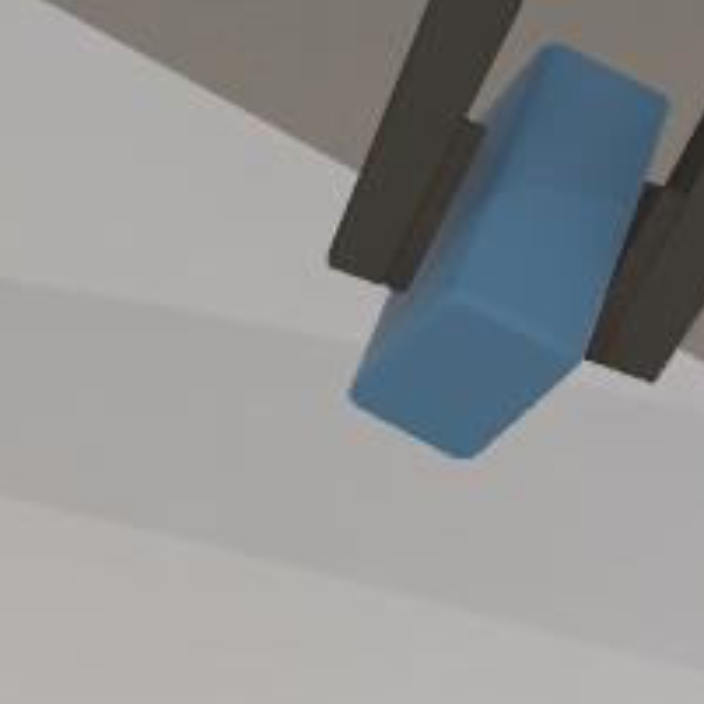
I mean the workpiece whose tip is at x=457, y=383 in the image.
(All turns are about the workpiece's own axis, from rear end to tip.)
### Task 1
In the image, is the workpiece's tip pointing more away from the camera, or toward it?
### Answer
Toward
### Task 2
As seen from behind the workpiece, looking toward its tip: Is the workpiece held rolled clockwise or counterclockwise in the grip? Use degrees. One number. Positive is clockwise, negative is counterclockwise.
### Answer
-10
